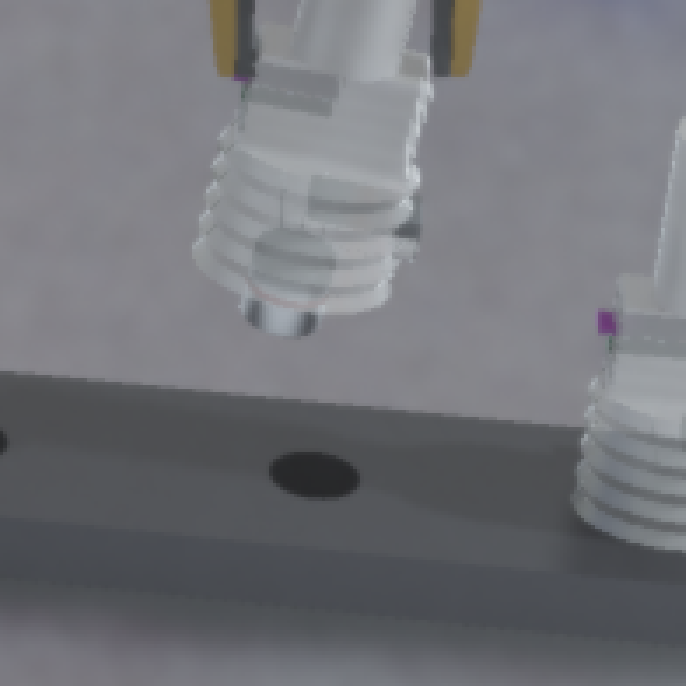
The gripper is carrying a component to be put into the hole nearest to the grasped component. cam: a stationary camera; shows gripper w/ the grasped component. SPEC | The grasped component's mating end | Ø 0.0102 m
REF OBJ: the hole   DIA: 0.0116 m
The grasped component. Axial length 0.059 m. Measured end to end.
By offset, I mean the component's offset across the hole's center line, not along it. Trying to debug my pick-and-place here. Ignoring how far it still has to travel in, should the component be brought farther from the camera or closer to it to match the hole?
Farther
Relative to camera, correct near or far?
Far
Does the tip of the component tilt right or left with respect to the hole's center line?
left
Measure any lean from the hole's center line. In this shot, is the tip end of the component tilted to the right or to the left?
It's tilted to the left.
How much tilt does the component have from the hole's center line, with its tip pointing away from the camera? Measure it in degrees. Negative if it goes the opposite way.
1.5
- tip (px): (280, 316)
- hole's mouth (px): (314, 475)
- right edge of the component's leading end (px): (318, 324)
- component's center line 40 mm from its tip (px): (350, 32)
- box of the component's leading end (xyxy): [241, 294, 318, 337]
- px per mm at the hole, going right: 8.0
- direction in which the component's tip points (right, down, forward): [-0.16, 0.85, 0.49]
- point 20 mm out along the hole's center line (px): (331, 337)
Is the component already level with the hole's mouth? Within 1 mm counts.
no
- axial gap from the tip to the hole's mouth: 22.9 mm
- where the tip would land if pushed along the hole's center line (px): (262, 474)
